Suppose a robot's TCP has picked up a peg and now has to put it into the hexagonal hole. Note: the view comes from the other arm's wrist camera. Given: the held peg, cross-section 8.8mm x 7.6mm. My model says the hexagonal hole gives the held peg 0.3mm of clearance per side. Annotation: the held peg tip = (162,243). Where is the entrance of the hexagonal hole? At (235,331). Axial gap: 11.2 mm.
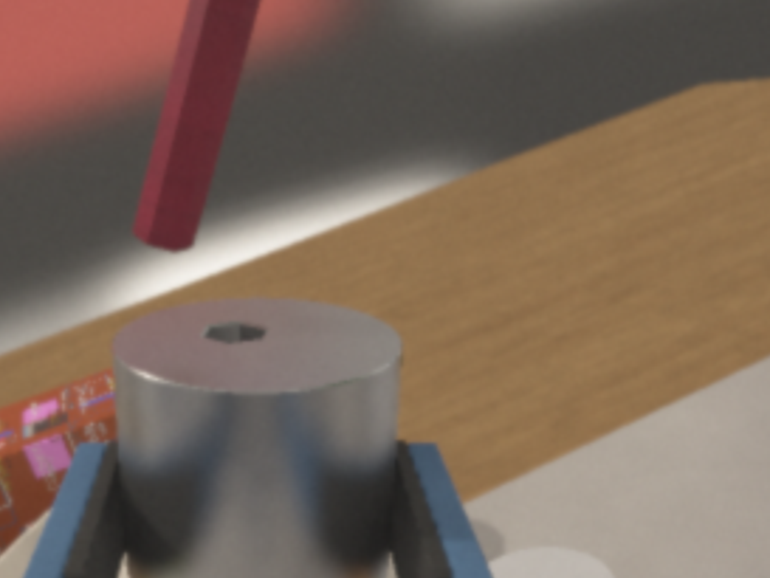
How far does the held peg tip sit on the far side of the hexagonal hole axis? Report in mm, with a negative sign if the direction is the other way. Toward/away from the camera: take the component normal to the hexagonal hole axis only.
+6.8

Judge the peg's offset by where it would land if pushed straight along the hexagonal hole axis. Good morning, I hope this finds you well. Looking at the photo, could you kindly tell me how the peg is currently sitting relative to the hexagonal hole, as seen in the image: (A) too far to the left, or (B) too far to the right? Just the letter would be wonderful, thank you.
A

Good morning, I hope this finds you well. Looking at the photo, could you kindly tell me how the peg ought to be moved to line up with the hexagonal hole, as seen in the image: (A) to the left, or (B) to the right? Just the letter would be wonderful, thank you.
B

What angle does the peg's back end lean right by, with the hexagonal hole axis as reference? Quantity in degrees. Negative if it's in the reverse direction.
+16

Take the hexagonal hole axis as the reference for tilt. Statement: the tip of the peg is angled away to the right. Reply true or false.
false

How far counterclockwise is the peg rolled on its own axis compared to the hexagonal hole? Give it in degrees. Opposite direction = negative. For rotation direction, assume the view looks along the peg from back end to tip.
-17

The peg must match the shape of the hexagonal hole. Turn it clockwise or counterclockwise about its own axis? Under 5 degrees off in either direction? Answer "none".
counterclockwise

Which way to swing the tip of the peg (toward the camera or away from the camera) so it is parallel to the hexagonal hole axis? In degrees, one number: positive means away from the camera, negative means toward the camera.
-3
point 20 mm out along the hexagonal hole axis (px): (233,186)
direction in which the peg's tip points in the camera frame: [-0.28, 0.88, 0.38]
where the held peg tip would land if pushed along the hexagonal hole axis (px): (165,318)
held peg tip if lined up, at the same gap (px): (234,253)
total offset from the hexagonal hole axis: 12.0 mm
